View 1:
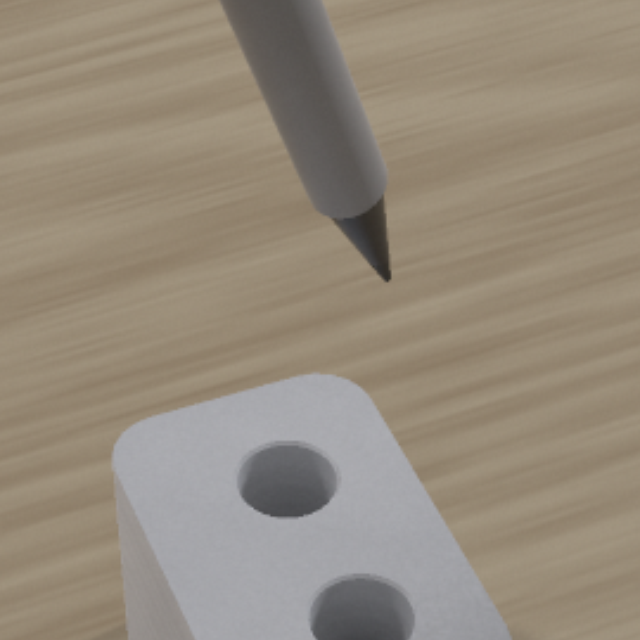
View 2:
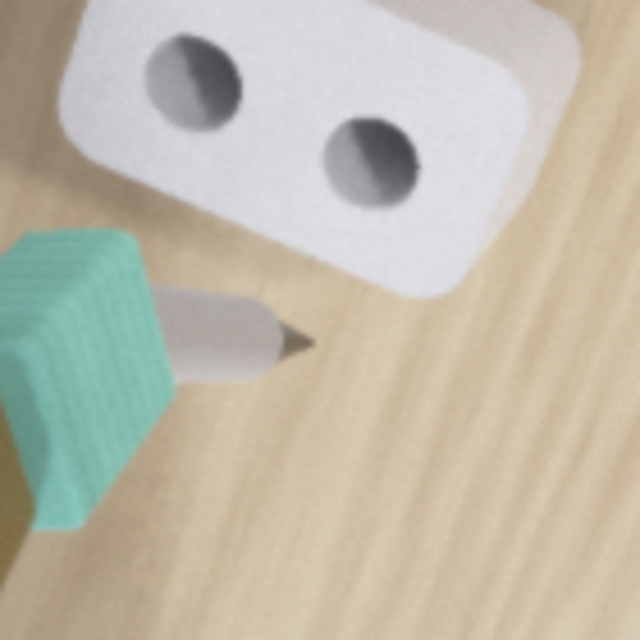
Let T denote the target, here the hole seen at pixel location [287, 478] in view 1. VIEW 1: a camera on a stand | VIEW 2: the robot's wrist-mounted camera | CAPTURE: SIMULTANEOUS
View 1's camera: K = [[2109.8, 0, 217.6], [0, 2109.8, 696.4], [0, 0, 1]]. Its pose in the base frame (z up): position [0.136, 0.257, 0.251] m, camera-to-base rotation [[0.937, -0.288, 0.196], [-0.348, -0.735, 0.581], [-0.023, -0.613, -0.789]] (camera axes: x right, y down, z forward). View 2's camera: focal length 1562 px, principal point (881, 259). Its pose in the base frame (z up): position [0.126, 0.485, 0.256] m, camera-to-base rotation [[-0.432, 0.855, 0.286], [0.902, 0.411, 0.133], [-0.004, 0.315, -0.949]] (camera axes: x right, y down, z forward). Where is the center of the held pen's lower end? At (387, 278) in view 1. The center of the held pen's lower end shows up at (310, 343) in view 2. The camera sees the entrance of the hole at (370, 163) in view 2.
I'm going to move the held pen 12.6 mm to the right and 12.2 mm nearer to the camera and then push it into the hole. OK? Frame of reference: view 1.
No. That move goes the wrong way. Tilt the held pen's back end 15° to the right and 18° further from the camera, pivoting on its leading end. Shift the held pen 12.6 mm to the left and 12.2 mm nearer to the camera. Then guide it straight in.
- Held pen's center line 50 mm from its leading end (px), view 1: (288, 41)
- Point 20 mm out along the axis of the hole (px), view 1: (287, 371)
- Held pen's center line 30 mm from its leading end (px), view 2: (211, 337)
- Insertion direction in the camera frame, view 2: [0.00, -0.32, 0.95]
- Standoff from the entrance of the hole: 25.4 mm
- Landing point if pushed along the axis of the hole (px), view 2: (371, 279)
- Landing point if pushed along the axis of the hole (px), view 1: (379, 417)
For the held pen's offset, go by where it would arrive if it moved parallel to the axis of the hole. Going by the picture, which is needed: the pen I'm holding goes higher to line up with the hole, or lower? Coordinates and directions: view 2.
higher
